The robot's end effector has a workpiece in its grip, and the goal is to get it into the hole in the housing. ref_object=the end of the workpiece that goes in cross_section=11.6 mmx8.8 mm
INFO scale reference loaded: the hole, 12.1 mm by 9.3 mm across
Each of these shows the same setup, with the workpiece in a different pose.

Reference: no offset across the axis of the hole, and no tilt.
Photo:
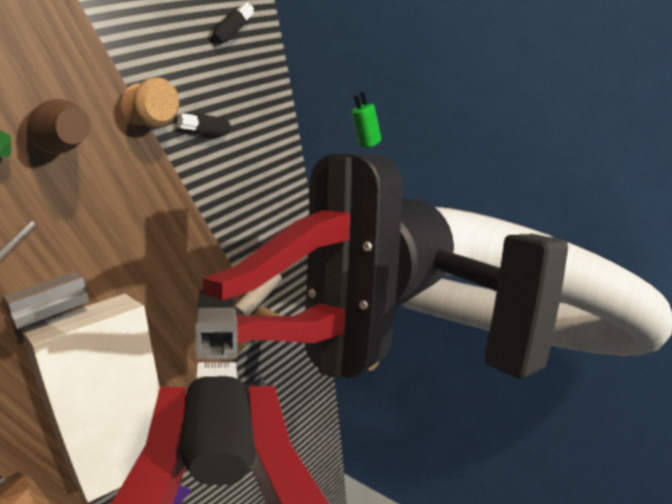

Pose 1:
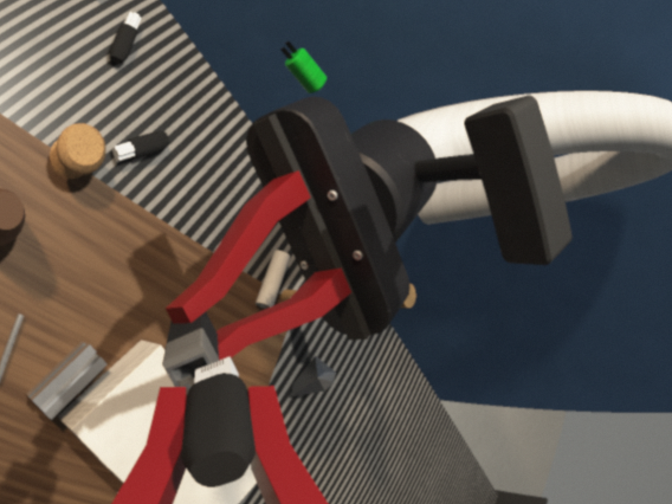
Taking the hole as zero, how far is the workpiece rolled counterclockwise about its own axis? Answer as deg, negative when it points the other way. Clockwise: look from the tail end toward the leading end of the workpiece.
-2

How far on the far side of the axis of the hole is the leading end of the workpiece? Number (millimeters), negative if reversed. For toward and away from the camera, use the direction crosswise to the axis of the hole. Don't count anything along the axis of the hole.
-3.6

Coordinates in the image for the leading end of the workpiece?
(216, 371)

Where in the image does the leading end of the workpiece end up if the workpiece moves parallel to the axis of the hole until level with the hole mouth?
(216, 362)

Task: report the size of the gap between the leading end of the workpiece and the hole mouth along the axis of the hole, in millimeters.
6.8 mm

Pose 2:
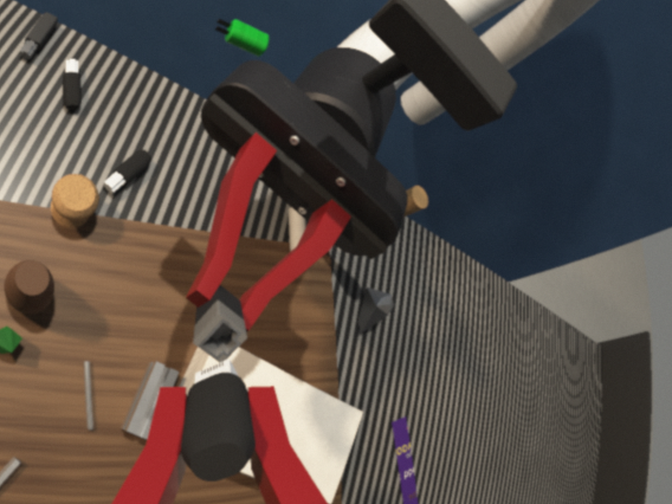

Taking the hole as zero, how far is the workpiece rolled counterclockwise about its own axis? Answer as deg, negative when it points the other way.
-25

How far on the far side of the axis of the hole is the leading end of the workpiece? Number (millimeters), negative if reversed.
+0.3

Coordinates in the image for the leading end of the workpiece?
(217, 374)

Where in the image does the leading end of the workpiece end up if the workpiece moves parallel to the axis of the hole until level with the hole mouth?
(216, 340)

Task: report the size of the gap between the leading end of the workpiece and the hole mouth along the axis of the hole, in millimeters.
27.6 mm

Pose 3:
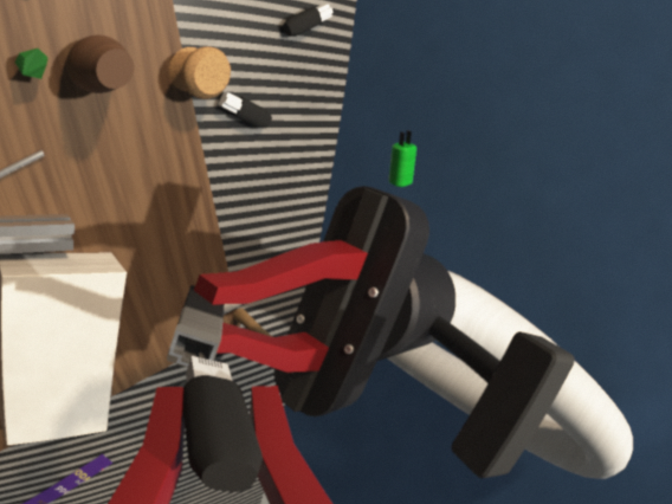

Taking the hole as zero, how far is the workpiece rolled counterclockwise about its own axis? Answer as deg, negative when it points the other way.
0

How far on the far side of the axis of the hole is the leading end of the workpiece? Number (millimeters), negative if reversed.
+1.3

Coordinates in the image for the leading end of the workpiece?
(206, 368)

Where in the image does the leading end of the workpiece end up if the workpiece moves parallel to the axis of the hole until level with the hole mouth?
(208, 355)

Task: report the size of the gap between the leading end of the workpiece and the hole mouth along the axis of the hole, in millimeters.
9.3 mm

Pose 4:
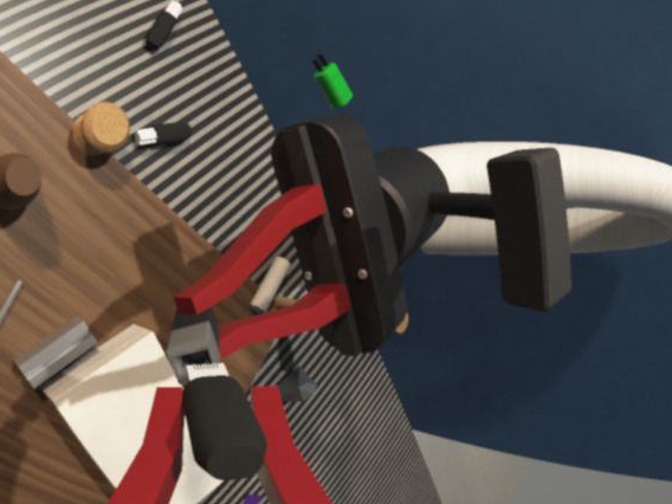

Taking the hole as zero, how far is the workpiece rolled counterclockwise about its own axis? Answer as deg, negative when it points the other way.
-16

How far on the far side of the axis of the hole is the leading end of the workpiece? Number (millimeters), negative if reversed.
-1.8

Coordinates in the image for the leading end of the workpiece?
(205, 373)

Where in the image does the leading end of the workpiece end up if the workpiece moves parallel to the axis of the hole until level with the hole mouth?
(205, 358)

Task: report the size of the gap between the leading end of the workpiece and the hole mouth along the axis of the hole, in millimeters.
11.5 mm

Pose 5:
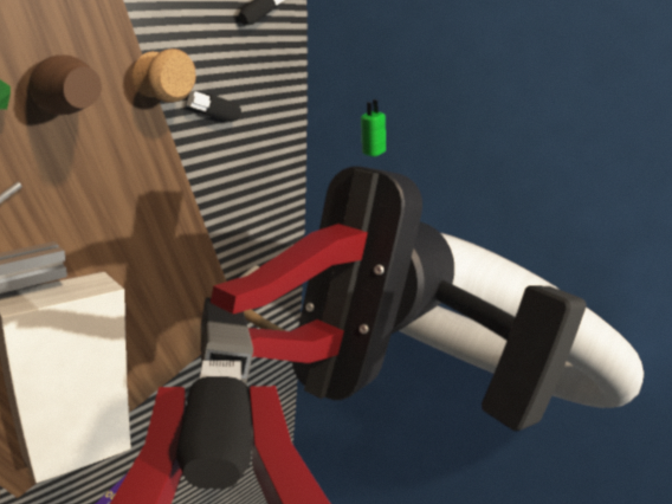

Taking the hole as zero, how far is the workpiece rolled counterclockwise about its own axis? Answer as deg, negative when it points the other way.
+9

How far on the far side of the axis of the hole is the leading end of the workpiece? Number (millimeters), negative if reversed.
-1.4

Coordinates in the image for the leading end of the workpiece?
(222, 369)

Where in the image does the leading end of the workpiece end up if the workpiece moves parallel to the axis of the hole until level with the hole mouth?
(221, 361)

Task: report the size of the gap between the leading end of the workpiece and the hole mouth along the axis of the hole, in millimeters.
5.8 mm

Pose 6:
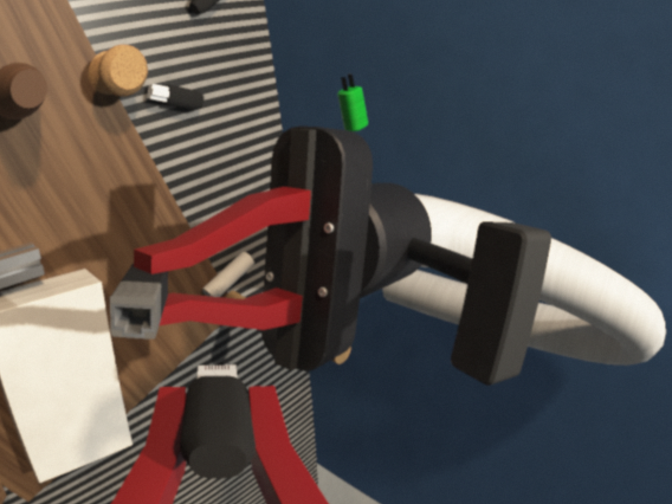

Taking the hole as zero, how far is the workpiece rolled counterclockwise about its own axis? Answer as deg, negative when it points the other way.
+3

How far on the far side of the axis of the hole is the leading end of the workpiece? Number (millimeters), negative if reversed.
+9.0

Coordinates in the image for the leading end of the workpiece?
(217, 374)

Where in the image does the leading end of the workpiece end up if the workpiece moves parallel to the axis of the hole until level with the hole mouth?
(217, 360)

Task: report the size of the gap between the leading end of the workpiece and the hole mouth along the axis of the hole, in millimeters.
10.3 mm

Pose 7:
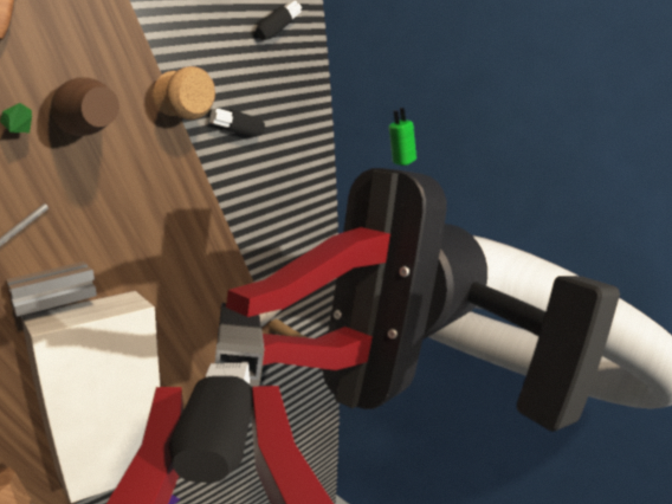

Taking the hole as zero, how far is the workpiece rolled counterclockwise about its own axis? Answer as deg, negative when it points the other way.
+12

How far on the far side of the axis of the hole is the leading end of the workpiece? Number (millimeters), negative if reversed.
+1.2

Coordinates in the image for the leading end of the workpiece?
(230, 372)

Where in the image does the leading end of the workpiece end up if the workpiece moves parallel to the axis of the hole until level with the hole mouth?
(230, 368)

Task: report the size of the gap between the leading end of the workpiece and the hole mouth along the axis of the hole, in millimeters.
2.9 mm
